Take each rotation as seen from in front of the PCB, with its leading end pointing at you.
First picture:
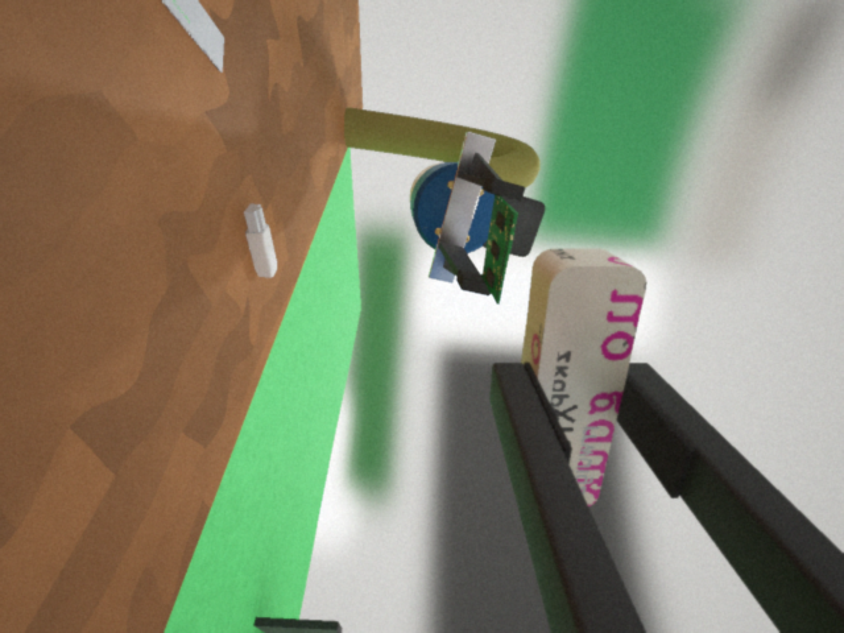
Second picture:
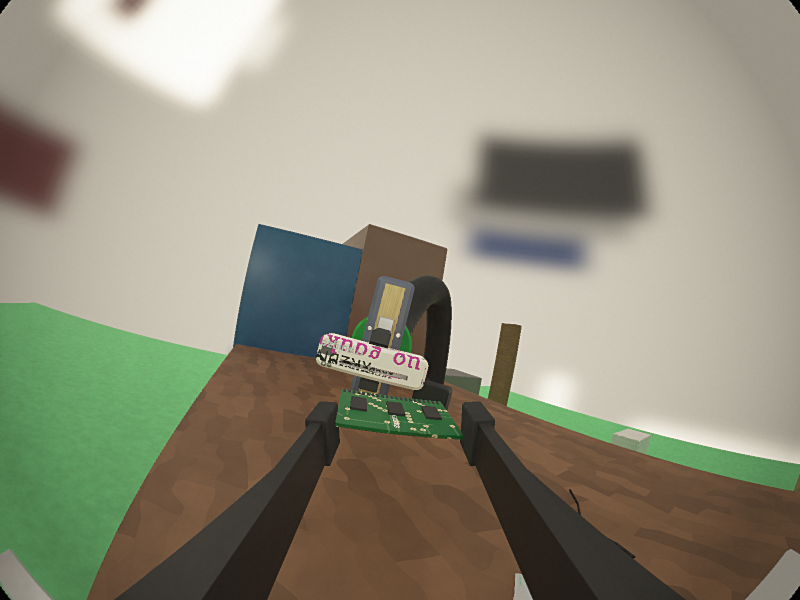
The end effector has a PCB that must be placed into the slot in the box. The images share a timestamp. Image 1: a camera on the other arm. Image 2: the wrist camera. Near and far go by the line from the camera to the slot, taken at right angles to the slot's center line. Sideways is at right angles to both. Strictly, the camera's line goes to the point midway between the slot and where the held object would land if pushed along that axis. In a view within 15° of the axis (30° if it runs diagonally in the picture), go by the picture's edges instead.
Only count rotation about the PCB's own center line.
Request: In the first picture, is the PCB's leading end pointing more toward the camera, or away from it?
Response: toward
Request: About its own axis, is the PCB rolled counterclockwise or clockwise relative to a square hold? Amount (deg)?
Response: counterclockwise, 10°
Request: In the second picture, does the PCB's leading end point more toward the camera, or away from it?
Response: away
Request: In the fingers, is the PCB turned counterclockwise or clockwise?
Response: counterclockwise
